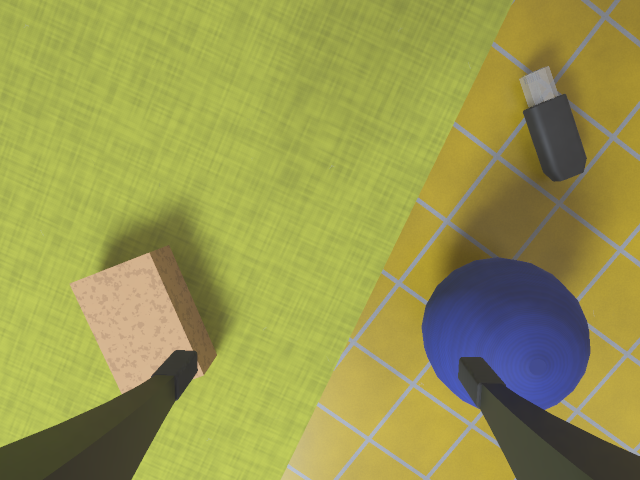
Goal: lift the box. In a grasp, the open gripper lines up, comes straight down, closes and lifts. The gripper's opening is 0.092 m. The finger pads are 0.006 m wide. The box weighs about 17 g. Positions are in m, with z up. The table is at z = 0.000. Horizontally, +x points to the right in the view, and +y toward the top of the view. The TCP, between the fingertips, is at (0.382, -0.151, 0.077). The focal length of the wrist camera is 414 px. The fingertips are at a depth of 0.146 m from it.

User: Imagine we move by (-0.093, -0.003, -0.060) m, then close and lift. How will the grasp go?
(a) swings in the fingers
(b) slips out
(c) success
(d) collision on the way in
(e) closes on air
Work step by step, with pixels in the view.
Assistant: Open fingertips: (53, 314) and (233, 318)
Their height above the table: 0.017 m
Way in: clear.
The fingers overlap it by 0.007 m from their tips.
Width at the pads: 0.048 m
Once gripped, the pads press on it about 20° from head-on.
Weight: about 17 g
Center of mass: (148, 321), 0.005 m horizontally from the middle of where it's gripped
The pads can hold that.
Answer: c
